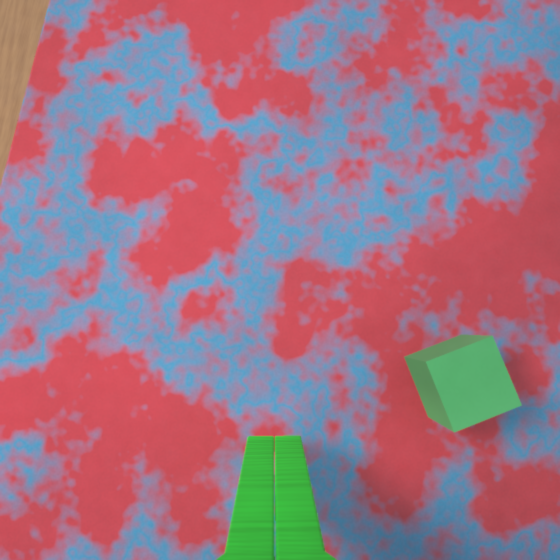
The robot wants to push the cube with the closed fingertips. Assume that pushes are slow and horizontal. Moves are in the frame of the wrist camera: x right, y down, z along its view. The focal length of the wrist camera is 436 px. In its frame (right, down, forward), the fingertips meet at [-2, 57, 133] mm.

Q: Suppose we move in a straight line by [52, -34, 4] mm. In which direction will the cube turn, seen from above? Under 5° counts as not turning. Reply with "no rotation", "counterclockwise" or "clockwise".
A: clockwise

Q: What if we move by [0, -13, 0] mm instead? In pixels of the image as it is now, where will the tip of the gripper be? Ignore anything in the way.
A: [274, 424]
